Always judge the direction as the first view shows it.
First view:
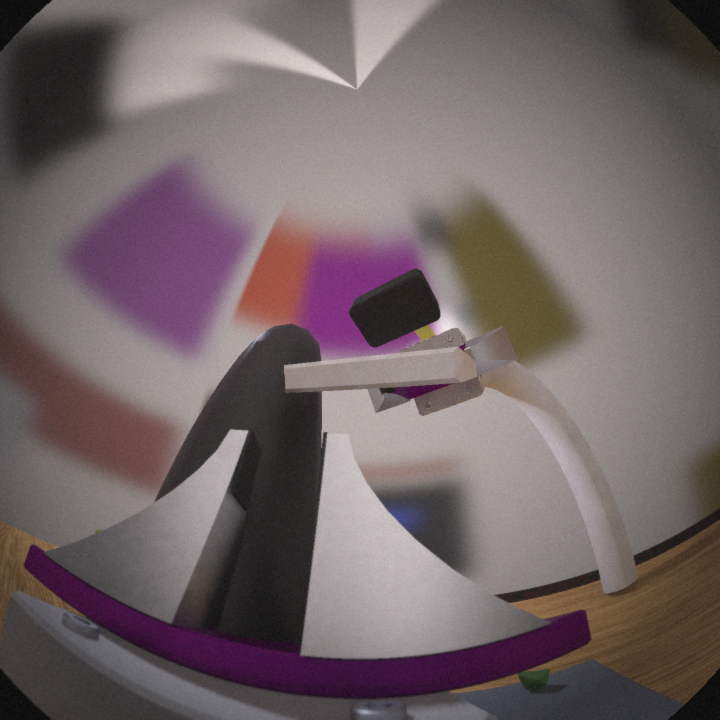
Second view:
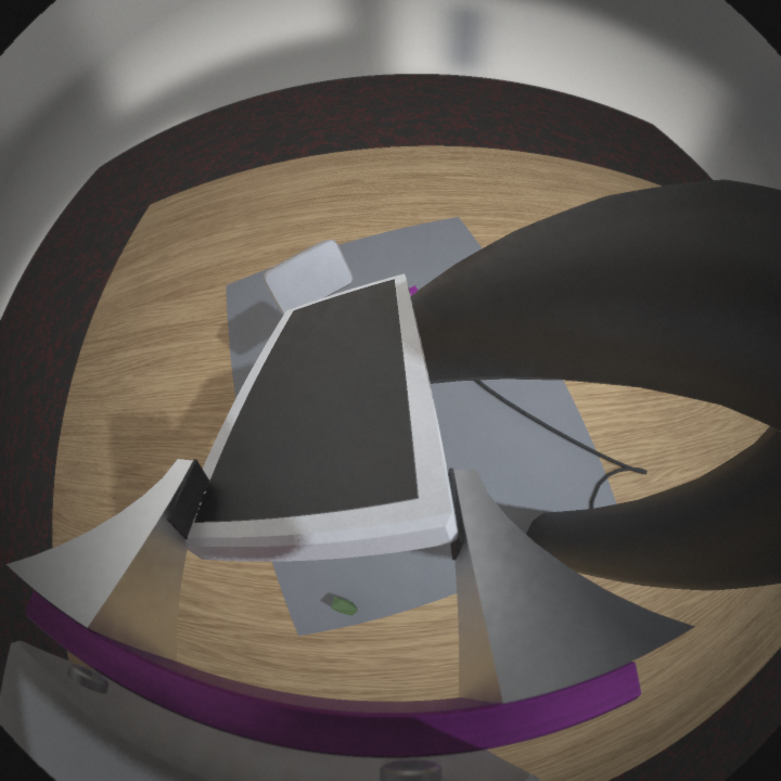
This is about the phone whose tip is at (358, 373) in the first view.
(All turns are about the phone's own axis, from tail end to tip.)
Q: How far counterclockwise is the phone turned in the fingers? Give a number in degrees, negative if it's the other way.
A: -16

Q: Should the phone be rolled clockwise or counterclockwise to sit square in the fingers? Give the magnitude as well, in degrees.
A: Counterclockwise, 16°
